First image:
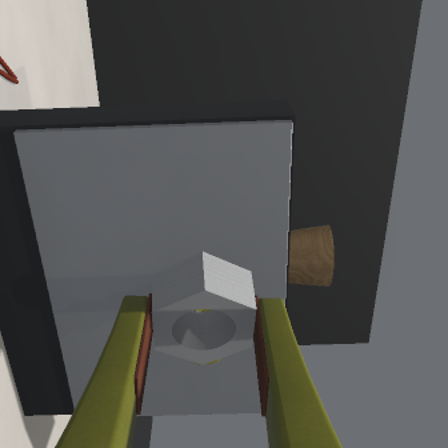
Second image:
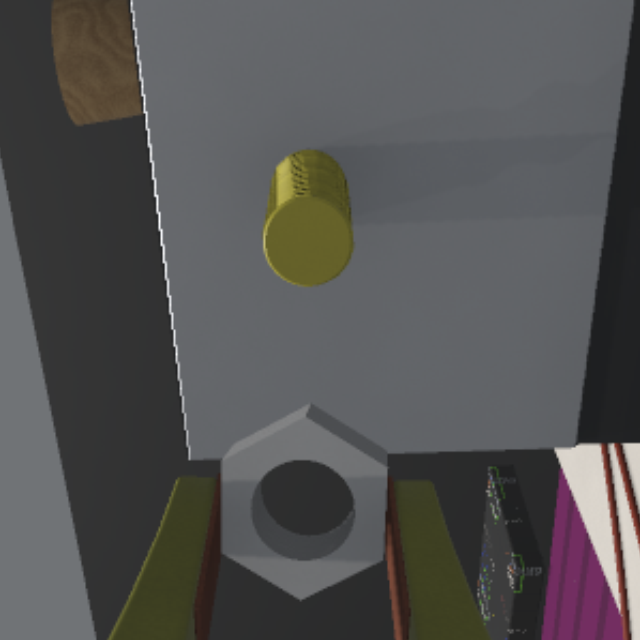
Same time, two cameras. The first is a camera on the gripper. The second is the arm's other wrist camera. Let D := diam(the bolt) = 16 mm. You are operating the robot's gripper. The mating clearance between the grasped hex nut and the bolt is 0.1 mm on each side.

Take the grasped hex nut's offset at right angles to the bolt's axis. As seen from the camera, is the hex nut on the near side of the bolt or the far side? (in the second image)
far
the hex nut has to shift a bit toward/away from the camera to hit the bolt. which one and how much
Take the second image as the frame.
toward, 35 mm
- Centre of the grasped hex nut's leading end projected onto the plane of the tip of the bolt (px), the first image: x=202, y=253
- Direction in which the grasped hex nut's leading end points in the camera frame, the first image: [-0.06, -0.77, 0.64]
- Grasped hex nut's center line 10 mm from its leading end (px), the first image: x=203, y=319
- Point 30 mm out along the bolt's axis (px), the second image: x=306, y=304
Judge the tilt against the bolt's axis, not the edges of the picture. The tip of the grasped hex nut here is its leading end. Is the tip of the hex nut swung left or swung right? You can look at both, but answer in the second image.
It's swung right.
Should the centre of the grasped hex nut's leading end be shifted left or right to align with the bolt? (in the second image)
Left
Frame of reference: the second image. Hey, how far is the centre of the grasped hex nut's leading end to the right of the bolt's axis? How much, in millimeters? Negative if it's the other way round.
+1
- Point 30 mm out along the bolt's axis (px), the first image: x=202, y=406
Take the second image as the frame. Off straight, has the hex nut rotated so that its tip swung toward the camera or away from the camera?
Away from the camera
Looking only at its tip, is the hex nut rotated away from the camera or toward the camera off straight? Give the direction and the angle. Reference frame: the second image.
Away from the camera, 17°
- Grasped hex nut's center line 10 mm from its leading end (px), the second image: x=304, y=505
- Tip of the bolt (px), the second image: x=307, y=243
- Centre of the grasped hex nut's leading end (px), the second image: x=308, y=489
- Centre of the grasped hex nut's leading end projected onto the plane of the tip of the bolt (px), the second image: x=309, y=427
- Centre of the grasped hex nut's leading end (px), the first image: x=201, y=291
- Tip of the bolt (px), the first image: x=203, y=347
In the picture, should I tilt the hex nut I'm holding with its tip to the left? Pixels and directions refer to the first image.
No
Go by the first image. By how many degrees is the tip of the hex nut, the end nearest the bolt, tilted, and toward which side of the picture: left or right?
4° to the left
